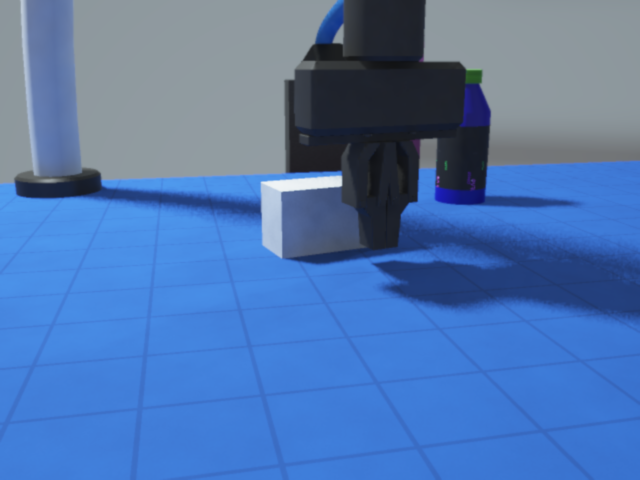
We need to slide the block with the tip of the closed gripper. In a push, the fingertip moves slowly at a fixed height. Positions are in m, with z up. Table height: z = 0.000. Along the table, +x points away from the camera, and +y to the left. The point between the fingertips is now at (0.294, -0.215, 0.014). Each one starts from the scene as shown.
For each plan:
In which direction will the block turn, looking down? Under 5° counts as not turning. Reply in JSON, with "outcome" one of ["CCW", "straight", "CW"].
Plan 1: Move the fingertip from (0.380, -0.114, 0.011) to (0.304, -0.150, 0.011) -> {"outcome": "CCW"}
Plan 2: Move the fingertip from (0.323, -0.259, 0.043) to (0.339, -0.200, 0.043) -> {"outcome": "CCW"}
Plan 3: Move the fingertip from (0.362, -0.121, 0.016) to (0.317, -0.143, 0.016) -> {"outcome": "CCW"}
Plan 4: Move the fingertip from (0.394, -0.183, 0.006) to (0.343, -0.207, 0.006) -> {"outcome": "CW"}
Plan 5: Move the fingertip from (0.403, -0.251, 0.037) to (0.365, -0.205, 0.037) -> {"outcome": "straight"}
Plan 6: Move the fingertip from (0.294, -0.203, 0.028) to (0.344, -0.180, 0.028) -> {"outcome": "straight"}
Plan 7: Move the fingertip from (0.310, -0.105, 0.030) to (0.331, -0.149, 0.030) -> {"outcome": "straight"}
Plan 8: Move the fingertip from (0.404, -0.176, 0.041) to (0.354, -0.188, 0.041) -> {"outcome": "CW"}
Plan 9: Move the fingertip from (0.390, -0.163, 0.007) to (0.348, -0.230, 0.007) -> {"outcome": "CW"}
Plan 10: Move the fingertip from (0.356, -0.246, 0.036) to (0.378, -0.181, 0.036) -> {"outcome": "CCW"}
